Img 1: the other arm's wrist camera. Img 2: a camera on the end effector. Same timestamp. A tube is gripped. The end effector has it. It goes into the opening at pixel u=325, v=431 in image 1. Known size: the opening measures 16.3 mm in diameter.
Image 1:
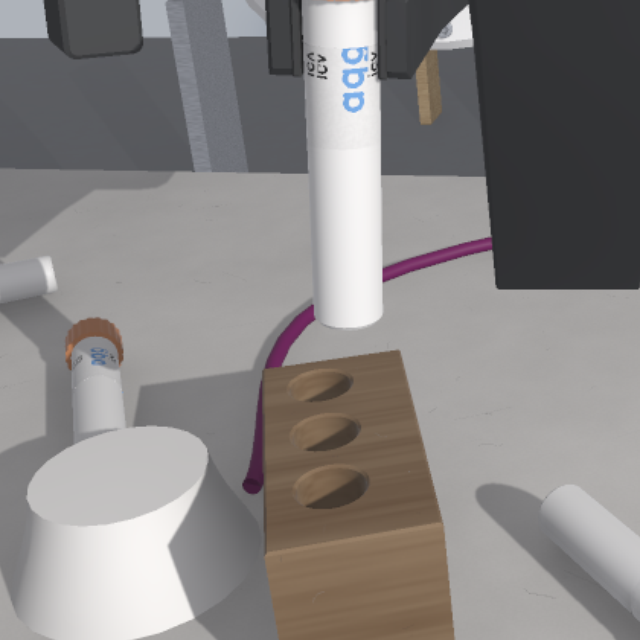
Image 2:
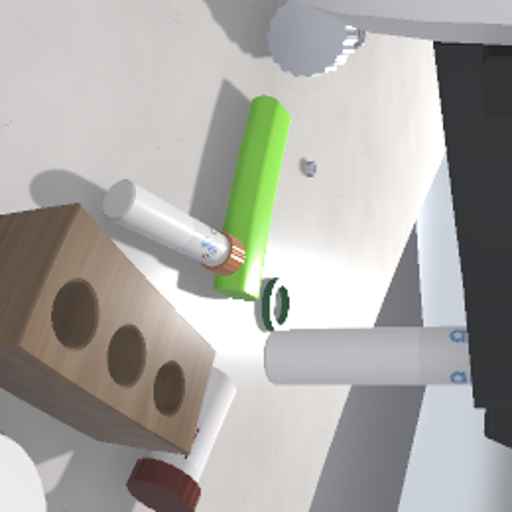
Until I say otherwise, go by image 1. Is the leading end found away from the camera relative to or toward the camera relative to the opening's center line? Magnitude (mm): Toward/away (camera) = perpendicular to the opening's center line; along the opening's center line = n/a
toward, 15.4 mm
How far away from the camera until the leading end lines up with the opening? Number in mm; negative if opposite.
15.4
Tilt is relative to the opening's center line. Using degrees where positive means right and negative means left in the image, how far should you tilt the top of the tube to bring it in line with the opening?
-5°
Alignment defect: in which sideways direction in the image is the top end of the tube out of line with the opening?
Right
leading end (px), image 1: [348, 316]
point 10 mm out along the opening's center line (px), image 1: [320, 396]
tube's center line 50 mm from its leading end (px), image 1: [343, 99]
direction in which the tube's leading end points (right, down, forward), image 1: [-0.04, 0.92, 0.40]
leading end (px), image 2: [273, 357]
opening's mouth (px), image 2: [127, 356]
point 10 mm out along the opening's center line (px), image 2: [154, 358]
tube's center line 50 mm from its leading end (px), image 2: [453, 355]
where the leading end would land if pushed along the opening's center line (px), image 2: [163, 350]
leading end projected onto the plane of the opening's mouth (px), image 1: [366, 459]
